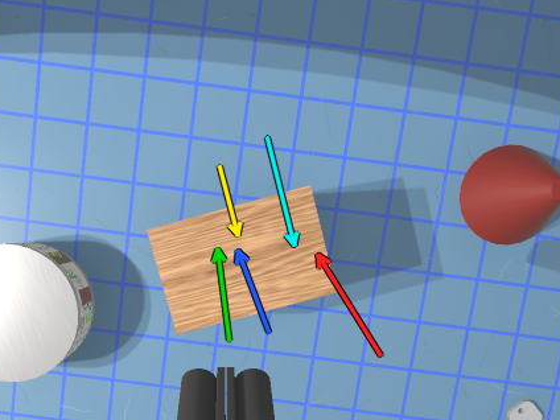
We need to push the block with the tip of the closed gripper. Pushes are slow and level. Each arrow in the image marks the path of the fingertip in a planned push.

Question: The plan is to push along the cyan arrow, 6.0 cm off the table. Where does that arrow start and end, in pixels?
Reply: From (267, 137) to (294, 244)

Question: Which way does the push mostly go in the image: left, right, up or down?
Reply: down

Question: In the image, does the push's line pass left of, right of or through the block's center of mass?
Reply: Right of it

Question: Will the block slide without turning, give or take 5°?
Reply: No.
